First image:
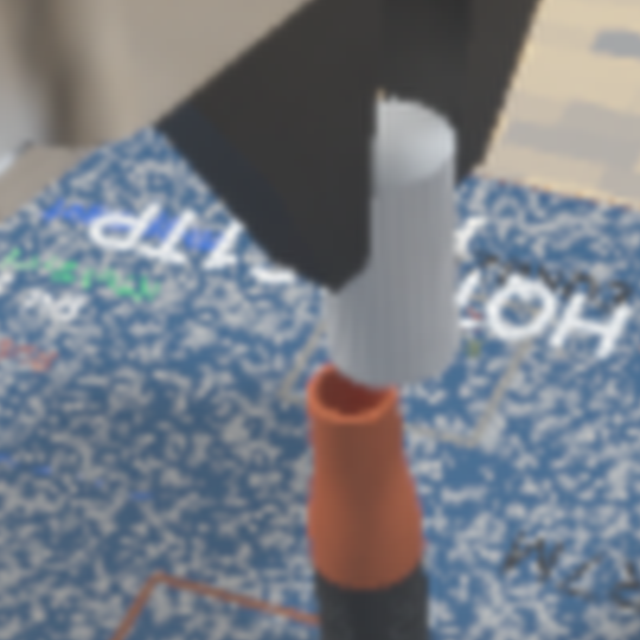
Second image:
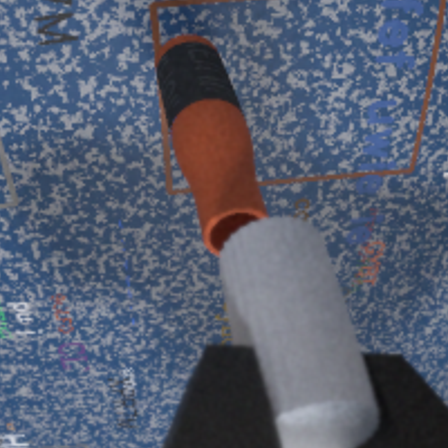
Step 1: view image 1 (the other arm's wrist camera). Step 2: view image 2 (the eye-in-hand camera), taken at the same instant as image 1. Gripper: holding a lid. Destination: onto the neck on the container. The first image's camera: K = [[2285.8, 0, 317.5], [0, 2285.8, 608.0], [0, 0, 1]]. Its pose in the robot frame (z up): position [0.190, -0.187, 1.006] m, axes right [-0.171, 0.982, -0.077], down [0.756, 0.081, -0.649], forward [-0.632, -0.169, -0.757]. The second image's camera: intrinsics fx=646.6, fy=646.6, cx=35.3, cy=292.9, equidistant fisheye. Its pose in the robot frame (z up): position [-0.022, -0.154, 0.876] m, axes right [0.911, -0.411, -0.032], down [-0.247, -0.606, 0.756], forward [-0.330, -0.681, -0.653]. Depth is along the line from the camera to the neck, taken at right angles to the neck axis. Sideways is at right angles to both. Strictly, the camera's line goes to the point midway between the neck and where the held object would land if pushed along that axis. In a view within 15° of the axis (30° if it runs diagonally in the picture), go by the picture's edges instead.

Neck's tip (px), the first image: [352, 388]
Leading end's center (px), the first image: [393, 342]
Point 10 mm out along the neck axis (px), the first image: [347, 332]
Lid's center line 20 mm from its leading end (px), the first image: [385, 217]
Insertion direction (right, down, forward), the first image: [0.08, 0.65, 0.76]
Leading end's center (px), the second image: [271, 256]
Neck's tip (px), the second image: [237, 234]
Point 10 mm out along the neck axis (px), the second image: [248, 276]
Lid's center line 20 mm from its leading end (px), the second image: [299, 364]
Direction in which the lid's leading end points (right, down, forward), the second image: [0.04, -0.76, 0.65]
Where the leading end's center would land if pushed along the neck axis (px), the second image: [254, 200]
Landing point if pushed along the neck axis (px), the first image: [398, 415]
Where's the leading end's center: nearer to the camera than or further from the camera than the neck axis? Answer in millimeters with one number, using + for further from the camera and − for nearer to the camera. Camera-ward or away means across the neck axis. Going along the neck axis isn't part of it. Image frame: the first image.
-5.7
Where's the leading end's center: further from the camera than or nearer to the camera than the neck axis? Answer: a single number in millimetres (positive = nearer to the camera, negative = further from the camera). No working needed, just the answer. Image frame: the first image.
5.7
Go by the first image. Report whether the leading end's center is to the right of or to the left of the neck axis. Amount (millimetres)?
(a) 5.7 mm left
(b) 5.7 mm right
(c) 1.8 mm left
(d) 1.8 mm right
b
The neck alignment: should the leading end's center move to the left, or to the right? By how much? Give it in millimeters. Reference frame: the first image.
Left, 5.7 mm
